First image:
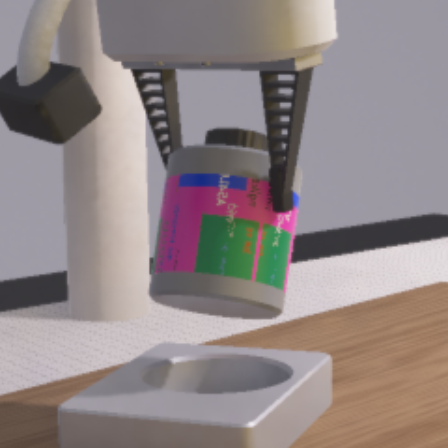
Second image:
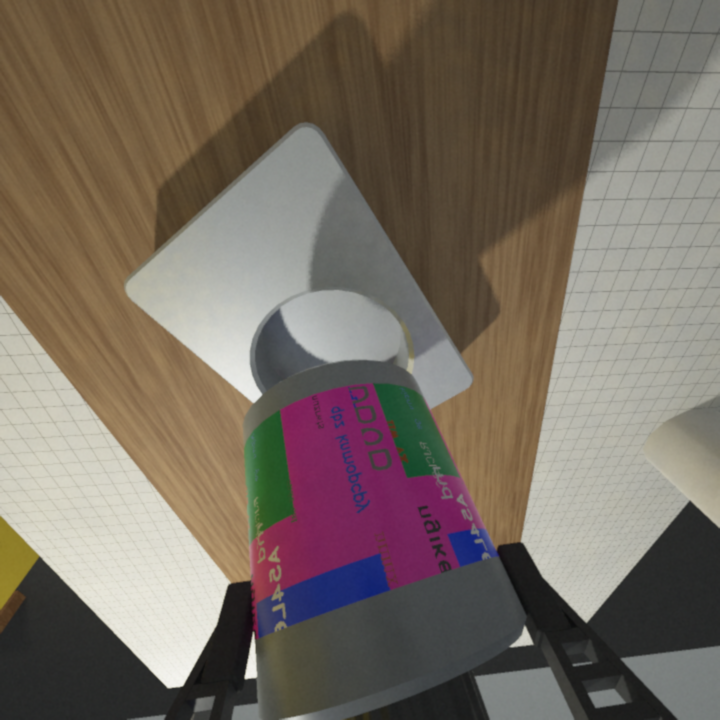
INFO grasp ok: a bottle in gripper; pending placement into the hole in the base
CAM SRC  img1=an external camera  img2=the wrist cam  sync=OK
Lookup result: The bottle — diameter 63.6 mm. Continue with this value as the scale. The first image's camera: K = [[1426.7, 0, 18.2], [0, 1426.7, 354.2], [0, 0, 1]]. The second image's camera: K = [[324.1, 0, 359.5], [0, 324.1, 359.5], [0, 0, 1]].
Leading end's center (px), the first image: (214, 307)
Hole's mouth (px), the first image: (215, 372)
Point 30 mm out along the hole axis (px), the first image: (214, 311)
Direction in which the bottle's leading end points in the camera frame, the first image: [-0.16, 0.98, -0.08]
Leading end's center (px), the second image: (334, 412)
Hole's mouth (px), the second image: (333, 366)
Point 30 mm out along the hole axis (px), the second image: (335, 409)
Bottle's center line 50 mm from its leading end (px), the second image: (374, 569)
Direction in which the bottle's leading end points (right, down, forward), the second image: [-0.27, -0.76, 0.60]
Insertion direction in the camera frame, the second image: [-0.09, -0.52, 0.85]
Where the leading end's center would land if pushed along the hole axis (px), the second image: (333, 366)
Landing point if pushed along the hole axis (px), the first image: (215, 372)

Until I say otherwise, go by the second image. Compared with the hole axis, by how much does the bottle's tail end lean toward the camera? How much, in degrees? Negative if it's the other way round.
-20

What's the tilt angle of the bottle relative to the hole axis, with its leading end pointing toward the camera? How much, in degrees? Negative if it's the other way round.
20

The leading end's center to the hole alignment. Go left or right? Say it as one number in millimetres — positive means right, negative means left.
0.3
